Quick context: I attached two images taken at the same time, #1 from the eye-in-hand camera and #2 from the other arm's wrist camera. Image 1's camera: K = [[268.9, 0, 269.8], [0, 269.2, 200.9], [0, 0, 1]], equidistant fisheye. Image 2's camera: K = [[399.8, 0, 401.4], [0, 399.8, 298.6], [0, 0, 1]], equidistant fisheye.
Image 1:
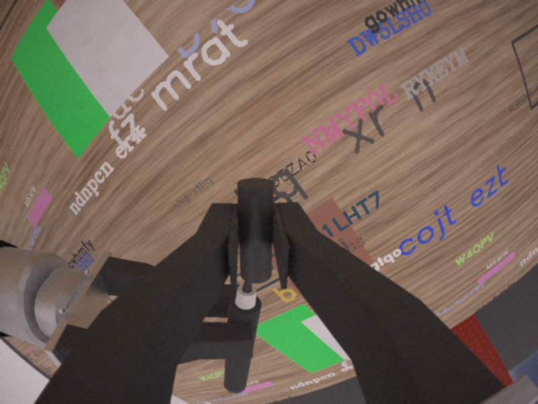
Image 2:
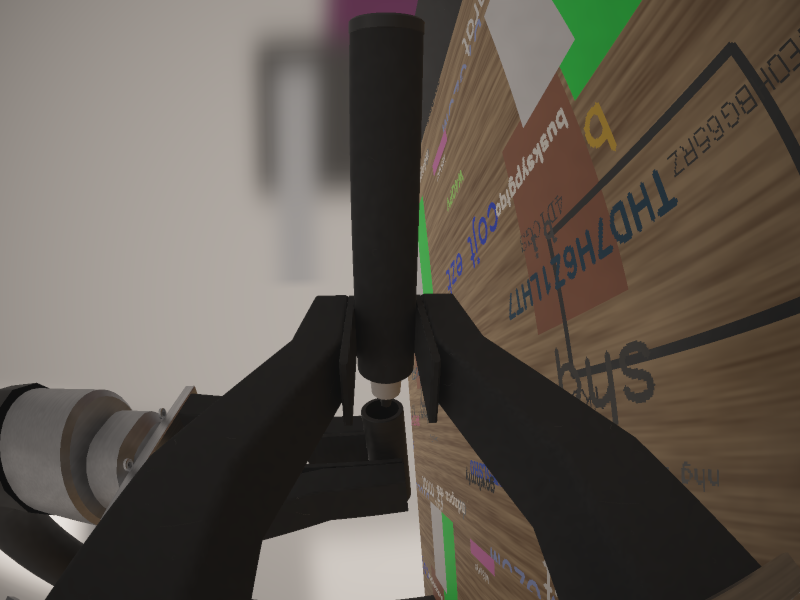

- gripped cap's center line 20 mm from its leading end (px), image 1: (255, 236)
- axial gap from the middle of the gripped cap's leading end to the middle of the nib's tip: 5 mm

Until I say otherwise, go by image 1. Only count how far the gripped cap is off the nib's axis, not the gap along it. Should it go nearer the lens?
No
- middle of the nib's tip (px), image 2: (386, 404)
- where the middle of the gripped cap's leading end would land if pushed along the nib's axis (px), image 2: (381, 397)
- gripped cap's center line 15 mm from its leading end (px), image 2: (386, 442)
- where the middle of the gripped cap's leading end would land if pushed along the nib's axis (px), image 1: (254, 282)

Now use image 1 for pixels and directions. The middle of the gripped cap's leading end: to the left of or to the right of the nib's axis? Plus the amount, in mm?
right, 3 mm

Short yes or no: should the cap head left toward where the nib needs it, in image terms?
Yes
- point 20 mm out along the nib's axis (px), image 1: (252, 245)
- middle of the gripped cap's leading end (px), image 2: (382, 409)
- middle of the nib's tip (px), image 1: (248, 280)

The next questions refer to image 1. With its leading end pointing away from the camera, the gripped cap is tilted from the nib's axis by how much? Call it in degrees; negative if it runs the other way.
-4
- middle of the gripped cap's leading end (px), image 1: (256, 274)
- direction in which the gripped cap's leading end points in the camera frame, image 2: [-0.07, -0.93, -0.36]

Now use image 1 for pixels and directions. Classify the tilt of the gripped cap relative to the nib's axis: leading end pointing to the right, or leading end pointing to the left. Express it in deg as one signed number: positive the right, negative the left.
8

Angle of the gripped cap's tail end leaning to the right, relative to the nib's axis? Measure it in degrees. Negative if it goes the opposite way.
-8
